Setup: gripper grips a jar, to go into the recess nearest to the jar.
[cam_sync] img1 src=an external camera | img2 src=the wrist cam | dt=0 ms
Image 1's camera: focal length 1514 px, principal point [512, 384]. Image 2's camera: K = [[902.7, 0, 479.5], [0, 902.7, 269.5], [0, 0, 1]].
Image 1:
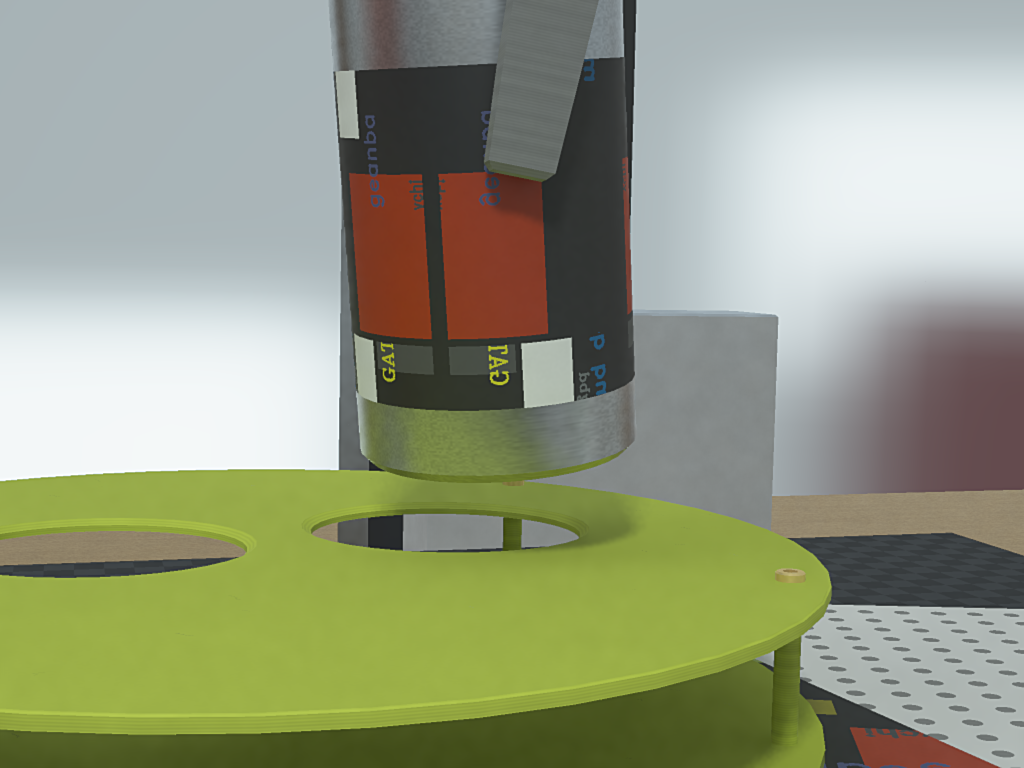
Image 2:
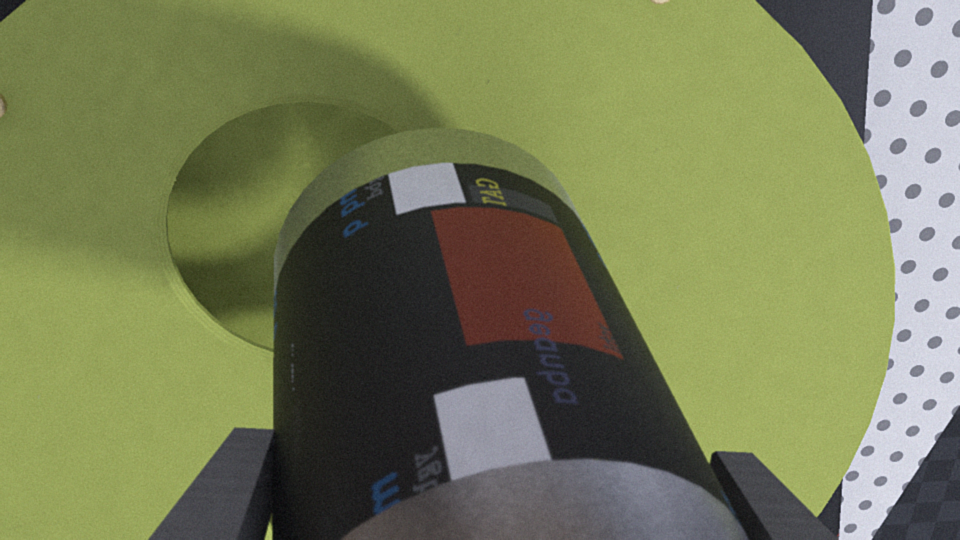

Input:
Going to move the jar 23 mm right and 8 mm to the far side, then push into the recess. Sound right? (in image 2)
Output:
No. That move goes the wrong way. Tilt the jar's rear end 6.5° left and 5.1° to the near side, pivoting on its leading end. Move the jar 23 mm left and 8 mm to the far side. Then slide it straight in.
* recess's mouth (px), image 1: [446, 524]
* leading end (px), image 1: [498, 448]
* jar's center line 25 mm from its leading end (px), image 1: [492, 329]
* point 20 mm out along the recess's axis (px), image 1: [447, 435]
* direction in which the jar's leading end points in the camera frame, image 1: [0.05, 0.98, 0.21]
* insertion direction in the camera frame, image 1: [-0.02, 1.00, 0.08]
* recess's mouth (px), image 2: [313, 242]
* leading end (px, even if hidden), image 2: [430, 262]
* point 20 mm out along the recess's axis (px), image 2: [304, 291]
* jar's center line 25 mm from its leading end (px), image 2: [450, 347]
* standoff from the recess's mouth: 20 mm
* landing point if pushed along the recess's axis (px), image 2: [427, 215]
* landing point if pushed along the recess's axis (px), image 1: [496, 543]
